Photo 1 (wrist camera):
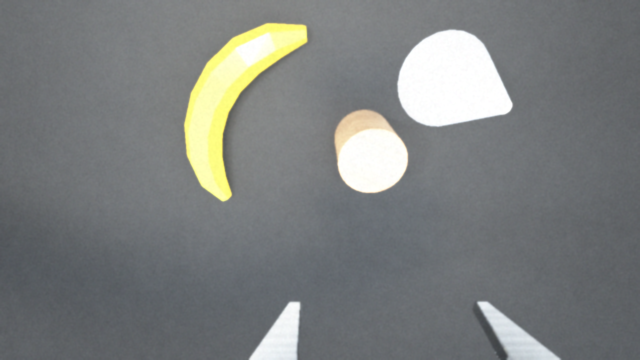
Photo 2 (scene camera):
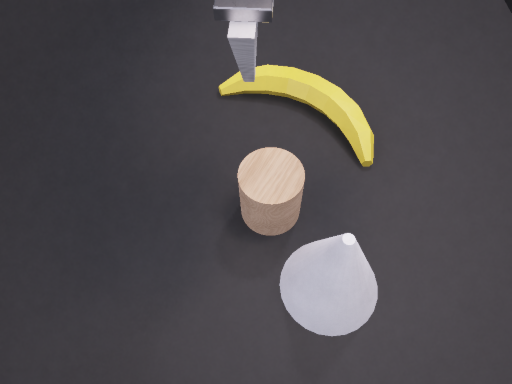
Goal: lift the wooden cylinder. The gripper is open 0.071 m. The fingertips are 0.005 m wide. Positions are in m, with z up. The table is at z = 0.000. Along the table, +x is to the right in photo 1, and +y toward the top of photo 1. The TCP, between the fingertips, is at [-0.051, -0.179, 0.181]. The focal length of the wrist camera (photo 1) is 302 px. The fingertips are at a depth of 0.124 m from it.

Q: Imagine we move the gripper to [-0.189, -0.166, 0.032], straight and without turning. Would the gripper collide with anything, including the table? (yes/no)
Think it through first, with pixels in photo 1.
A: Path of the gripper's tip: [387, 305] to [184, 147]
Height above the table: 0.181 m to 0.032 m
Nothing is in the way.
Answer: no
